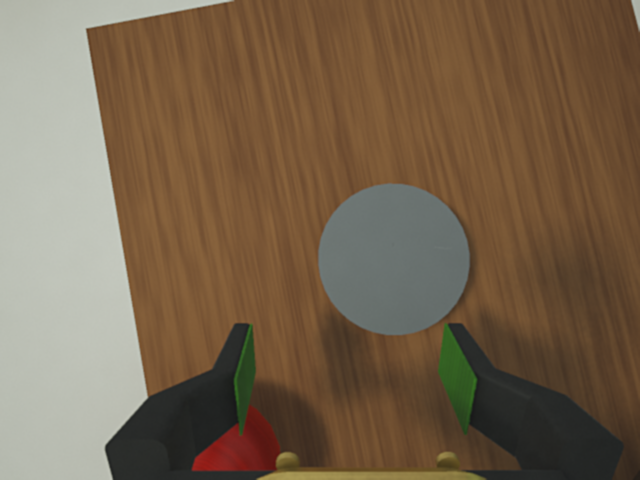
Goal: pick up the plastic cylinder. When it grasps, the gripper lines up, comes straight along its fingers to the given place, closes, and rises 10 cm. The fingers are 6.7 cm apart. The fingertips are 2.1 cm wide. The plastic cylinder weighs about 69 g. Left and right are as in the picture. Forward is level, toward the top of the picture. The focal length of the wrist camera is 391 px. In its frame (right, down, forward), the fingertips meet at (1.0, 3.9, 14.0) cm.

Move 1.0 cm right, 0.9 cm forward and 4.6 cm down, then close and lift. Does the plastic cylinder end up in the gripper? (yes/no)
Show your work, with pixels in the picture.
Open fingertips: (291, 309) and (431, 309)
Their height above the table: 1.2 cm
Way in: a finger hits the plastic cylinder at (437, 321).
Answer: no
